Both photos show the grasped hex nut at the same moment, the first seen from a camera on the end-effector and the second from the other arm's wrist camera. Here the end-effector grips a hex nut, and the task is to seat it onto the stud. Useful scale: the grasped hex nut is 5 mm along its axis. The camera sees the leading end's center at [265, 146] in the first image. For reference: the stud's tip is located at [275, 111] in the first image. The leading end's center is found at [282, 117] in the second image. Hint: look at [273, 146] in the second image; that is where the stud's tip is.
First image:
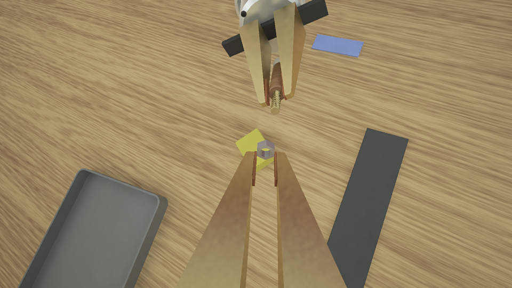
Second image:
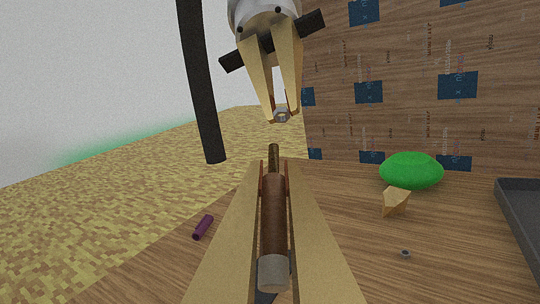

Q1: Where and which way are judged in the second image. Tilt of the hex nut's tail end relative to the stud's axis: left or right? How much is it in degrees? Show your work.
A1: Leading end at [282, 117]
10 mm back along its center line: [280, 107]
If it were straight, that would be at [281, 107]
The difference has a component of 1.0 px left
At about 1.5 px/mm, that's 1.0 / 1.5 = 0.7 mm
Its tail end leans asin(0.7 / 10) = 4° that way, so its leading end points right
Answer: Left, 4°
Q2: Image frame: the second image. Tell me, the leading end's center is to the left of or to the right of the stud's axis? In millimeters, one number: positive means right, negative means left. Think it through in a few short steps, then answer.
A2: Leading end at [282, 117], stud at [273, 146]
Gap along the axis ≈ 27.9 mm
Pushed straight on, it lands at [282, 150]
Its miss has a component of 9.2 px right
Scale that way ≈ 1.76 px/mm
Offset = 9.2 / 1.76 = 5.2 mm
Answer: 5.2
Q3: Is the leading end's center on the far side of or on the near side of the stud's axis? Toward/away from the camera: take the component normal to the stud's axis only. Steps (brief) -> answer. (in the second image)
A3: The second image: leading end at [282, 117], stud at [273, 146]
The first image: leading end at [265, 146], stud at [275, 111]
Let g be the gap along the axis, d the offset away from the second image's camera, and s the offset to the right in the second image
s ≈ 5.2 mm
In the second image it looks 18.3 mm out along the axis: 0.75 g - 0.66 d + 0.01 s = 18.3
In the first image it looks 20.4 mm out along the axis: 0.54 g + 0.75 d + 0.38 s = 20.4
Solving: g = 28.1 mm, d = 4.3 mm
Answer: Far side
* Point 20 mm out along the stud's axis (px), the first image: [272, 130]
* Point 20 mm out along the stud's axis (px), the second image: [273, 121]
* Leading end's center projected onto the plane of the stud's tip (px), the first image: [269, 118]
